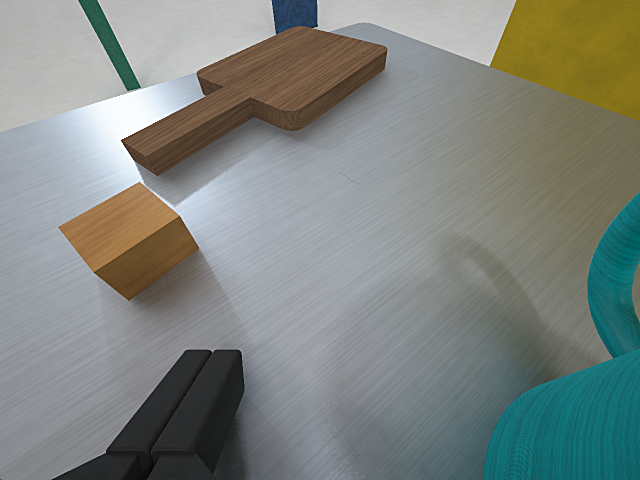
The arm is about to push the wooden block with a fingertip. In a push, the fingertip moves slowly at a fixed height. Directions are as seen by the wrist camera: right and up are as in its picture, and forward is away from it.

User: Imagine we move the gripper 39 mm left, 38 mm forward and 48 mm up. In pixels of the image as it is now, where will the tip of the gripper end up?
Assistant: [160, 231]

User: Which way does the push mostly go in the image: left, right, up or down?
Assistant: up

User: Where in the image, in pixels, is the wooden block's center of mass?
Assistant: [134, 238]

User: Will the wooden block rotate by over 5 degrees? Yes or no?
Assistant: Yes
